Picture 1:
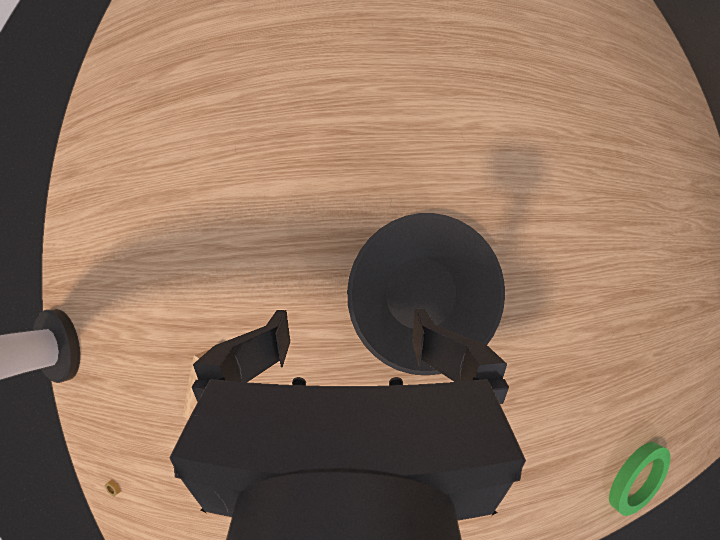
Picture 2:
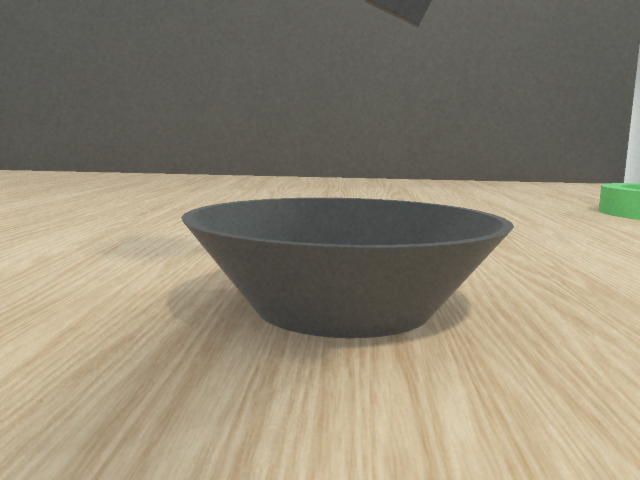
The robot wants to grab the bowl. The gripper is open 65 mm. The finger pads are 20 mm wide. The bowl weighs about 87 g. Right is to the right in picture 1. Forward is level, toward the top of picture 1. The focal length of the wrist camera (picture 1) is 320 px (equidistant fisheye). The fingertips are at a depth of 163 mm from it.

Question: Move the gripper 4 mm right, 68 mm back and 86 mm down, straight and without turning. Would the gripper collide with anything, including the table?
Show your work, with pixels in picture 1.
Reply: Path of the gripper's tip: (350, 326) to (358, 396)
Height above the table: 107 mm to 22 mm
Nothing is in the way.
Answer: No.
